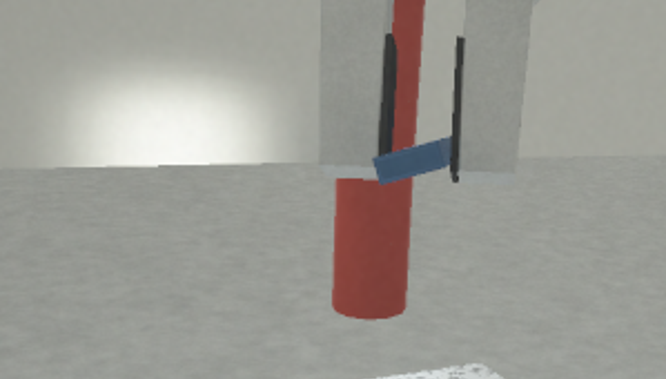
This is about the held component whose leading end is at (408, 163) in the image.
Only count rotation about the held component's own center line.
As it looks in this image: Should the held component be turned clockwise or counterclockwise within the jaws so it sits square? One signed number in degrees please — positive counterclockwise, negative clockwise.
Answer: -18
